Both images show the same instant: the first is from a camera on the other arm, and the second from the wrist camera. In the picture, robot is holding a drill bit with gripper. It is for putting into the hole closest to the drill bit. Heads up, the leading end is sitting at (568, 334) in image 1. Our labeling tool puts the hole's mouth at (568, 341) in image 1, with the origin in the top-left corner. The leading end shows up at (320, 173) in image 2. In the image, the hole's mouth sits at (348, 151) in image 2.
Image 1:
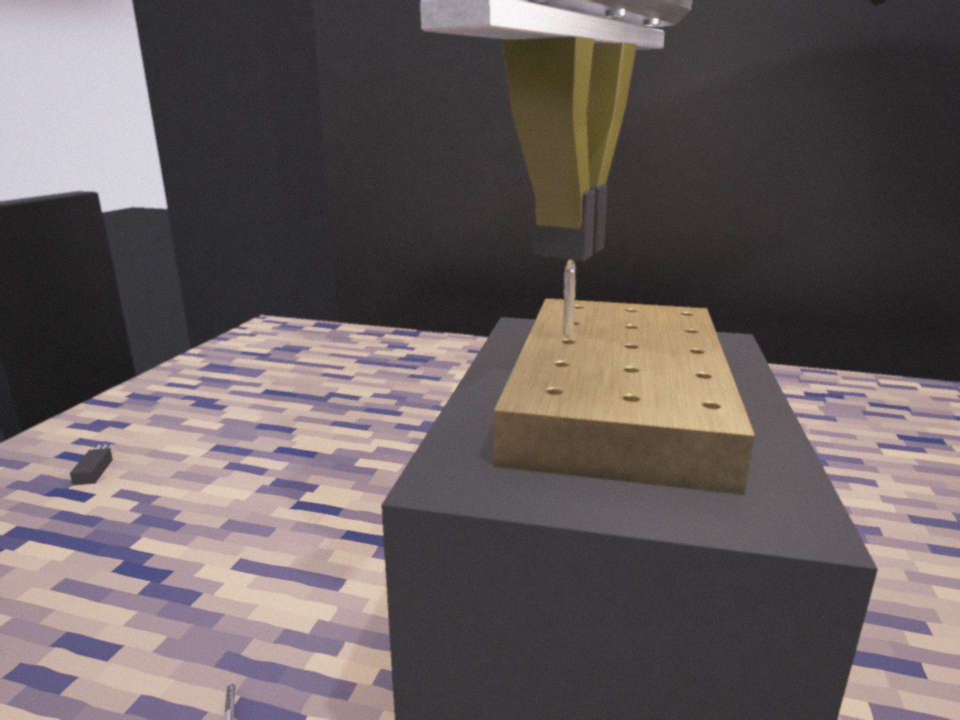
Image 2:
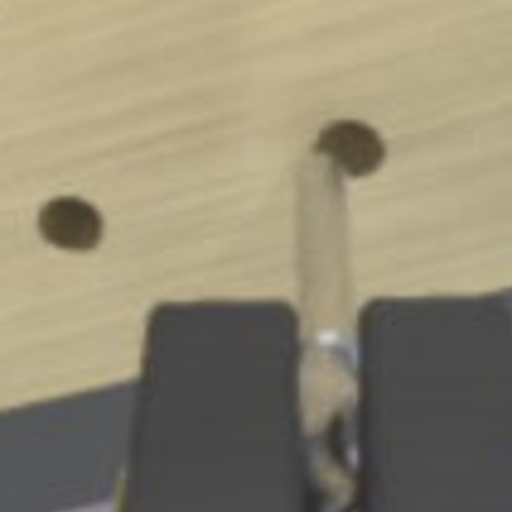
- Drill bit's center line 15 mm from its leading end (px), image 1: (569, 293)
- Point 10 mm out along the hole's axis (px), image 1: (569, 313)
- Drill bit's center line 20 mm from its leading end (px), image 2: (326, 331)
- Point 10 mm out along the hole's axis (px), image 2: (346, 221)
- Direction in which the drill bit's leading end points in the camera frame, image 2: [0.03, -0.48, 0.87]
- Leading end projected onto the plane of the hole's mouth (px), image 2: (321, 162)
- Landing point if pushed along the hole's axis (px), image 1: (567, 339)
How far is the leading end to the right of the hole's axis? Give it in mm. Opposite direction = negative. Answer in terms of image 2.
-2
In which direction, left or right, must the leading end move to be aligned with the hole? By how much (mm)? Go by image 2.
2 mm right
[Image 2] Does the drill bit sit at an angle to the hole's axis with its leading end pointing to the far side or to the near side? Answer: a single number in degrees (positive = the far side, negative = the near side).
0.0
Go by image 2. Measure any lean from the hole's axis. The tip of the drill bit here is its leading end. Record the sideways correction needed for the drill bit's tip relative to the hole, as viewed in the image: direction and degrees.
Right, 2.6°
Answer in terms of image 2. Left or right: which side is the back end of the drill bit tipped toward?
Right
